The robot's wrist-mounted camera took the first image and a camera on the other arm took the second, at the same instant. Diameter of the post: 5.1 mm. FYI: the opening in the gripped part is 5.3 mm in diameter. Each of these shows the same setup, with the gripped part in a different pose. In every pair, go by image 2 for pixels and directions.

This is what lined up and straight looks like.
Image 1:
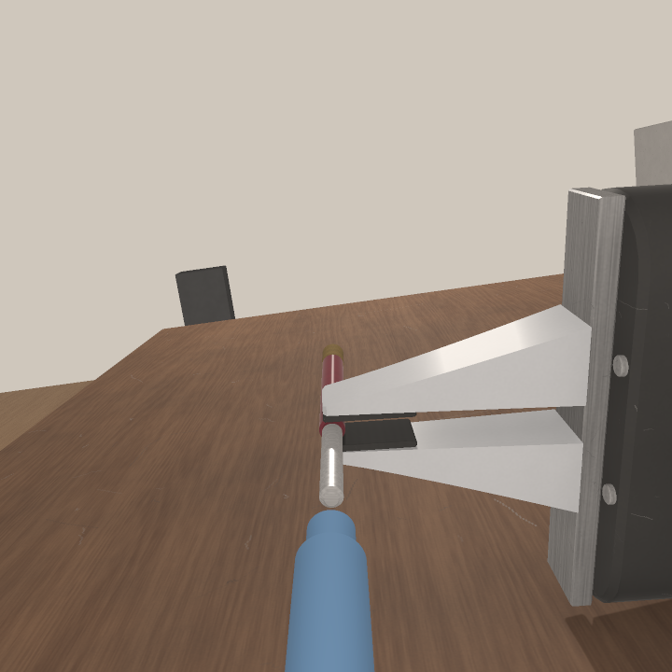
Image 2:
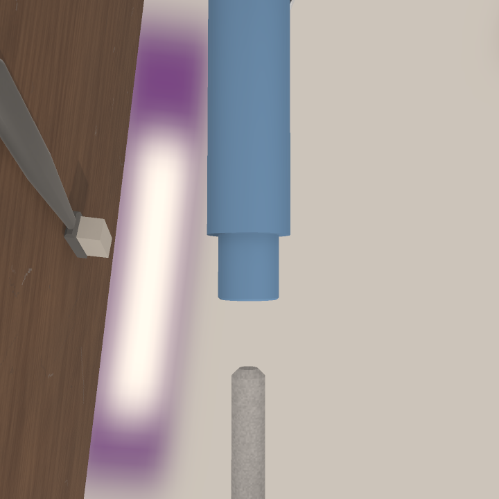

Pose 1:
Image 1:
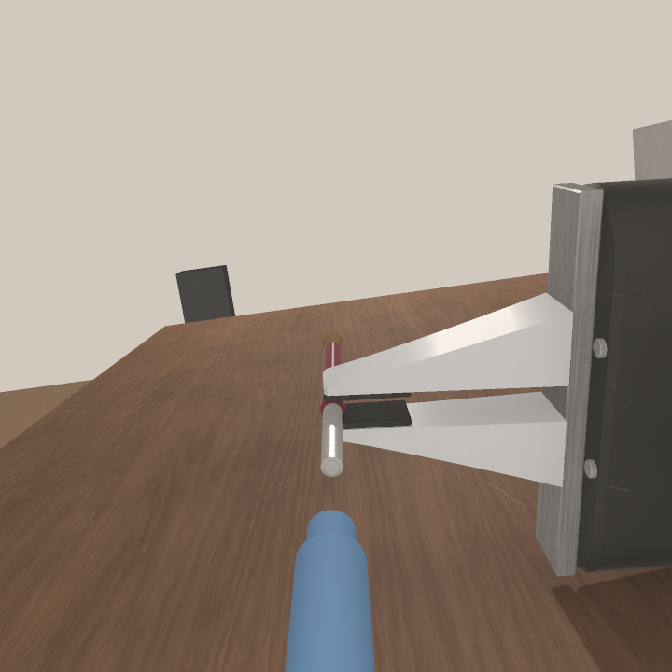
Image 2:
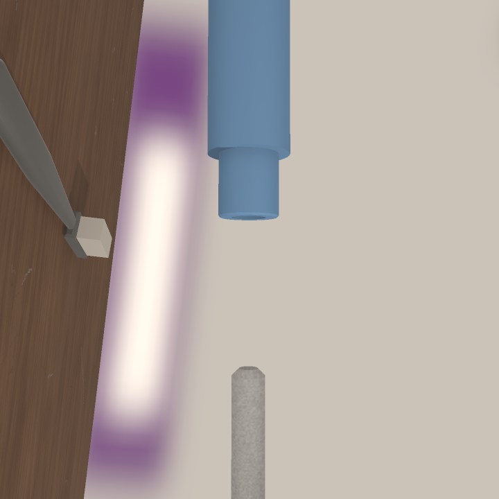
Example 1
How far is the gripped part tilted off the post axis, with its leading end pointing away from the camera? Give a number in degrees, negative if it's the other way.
0
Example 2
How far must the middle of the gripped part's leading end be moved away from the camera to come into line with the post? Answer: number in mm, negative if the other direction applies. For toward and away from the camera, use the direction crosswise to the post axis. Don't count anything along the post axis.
0
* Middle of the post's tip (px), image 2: (248, 368)
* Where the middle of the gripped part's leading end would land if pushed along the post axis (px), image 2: (248, 368)

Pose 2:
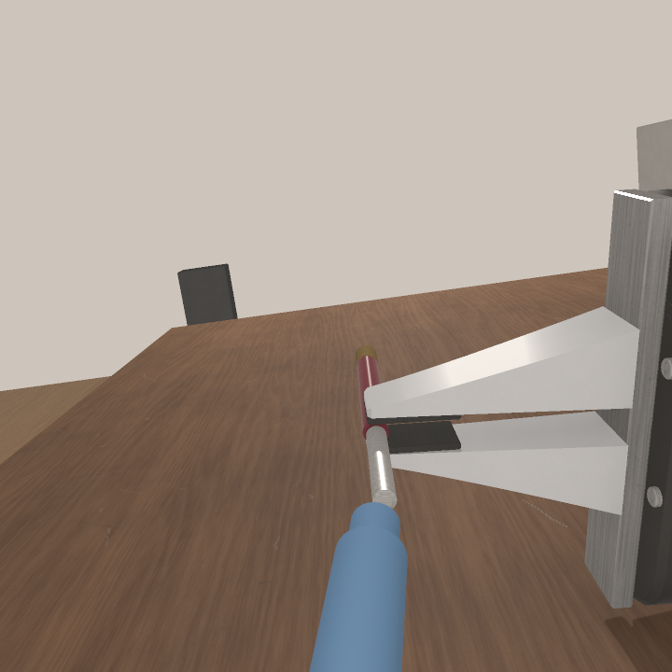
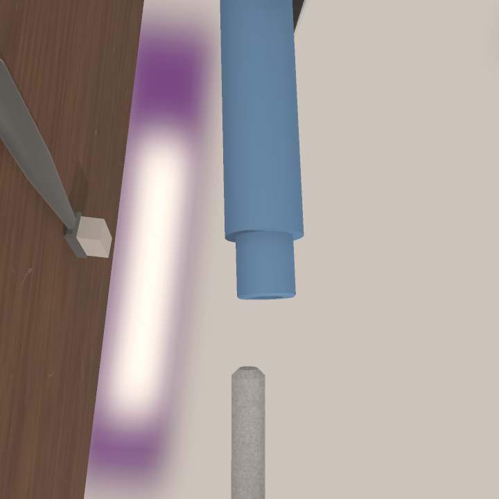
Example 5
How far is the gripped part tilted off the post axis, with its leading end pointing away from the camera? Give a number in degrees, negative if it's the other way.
-8
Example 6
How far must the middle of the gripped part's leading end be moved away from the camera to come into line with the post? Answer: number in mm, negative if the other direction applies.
-3
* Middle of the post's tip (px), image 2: (248, 368)
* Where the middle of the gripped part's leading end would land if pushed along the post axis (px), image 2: (266, 364)
